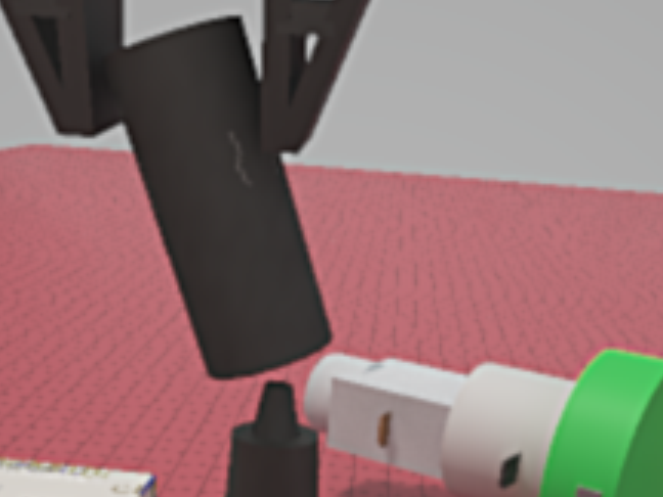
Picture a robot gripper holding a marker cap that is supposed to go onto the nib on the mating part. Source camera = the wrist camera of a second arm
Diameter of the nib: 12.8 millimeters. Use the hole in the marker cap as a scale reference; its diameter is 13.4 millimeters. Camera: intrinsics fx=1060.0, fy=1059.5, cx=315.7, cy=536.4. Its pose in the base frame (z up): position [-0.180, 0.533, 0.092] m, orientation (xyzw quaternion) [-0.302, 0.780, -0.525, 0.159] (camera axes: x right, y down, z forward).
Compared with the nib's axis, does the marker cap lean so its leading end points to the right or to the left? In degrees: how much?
right, 20°
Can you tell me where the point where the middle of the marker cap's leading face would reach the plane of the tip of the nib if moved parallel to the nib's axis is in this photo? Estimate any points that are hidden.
(269, 380)
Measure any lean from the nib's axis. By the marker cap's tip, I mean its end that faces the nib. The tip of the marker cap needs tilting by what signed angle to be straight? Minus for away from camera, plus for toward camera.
-2°
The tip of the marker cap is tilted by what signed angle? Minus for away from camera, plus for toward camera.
+2°
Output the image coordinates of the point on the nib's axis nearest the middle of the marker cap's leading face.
(279, 361)
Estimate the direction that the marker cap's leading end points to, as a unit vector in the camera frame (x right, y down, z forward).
[0.28, 0.89, 0.36]
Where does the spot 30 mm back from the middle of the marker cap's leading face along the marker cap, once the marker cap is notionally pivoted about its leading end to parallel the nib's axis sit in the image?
(284, 104)
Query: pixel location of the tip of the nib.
(278, 384)
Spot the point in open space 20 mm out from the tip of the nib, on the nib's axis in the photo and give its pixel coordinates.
(287, 222)
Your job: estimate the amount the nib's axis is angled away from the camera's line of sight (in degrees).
75°
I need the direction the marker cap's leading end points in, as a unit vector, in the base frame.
[-0.28, -0.20, -0.94]
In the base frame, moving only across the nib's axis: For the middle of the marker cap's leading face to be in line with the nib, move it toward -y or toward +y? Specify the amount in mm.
+y, 0.5 mm
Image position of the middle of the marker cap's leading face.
(270, 357)
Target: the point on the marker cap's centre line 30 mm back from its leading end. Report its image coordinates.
(195, 115)
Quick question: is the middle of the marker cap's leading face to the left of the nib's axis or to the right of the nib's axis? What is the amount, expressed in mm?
left, 1.1 mm
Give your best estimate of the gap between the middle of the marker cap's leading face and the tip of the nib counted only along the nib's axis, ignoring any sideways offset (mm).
3.0 mm
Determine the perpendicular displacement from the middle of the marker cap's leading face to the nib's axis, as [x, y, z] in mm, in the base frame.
[-2.0, 0.5, 0.0]
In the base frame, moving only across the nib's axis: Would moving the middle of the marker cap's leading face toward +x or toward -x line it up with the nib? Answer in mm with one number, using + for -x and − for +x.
2.0
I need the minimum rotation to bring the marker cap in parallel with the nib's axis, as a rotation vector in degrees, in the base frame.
[12, -17, 0]
